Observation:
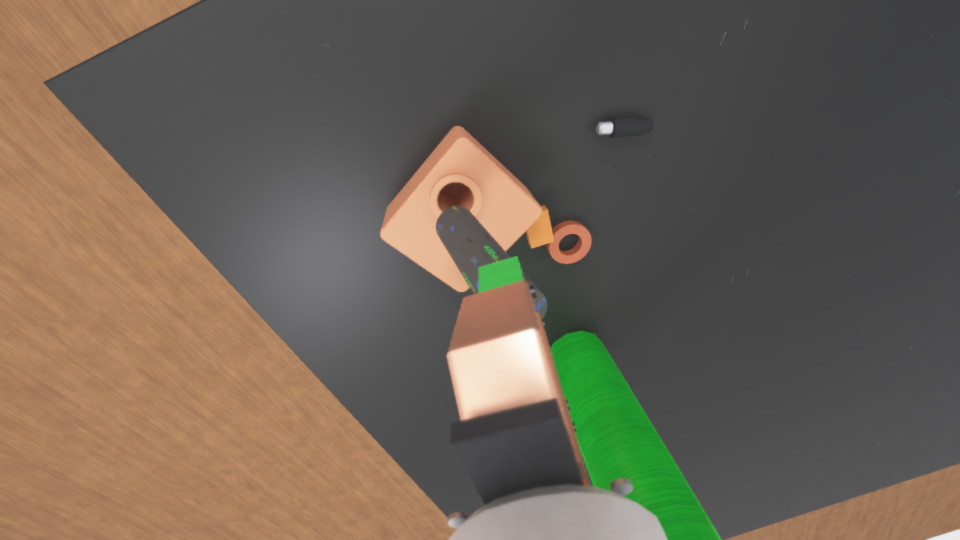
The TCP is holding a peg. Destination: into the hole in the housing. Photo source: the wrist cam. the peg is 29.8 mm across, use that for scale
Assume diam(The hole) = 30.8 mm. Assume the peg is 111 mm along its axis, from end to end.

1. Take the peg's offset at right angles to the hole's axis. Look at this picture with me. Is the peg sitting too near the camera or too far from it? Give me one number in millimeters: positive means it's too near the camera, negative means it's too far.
-2.4 mm

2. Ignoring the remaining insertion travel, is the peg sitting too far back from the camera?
Yes.

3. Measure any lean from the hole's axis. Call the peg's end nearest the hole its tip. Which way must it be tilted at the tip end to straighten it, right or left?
right

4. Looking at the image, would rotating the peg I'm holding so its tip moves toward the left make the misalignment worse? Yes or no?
Yes

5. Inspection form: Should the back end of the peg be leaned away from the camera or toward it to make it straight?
The back end should be leaned 4.0° toward the camera.

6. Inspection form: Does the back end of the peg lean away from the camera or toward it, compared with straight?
The back end leans 4.0° away from the camera.
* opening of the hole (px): (455, 200)
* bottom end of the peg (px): (455, 225)
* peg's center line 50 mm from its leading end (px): (478, 257)
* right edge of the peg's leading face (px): (474, 219)
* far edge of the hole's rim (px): (459, 217)
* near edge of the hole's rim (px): (452, 183)
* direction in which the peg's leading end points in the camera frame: [-0.35, -0.50, 0.79]
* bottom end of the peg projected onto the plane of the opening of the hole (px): (451, 204)
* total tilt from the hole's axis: 13.6°
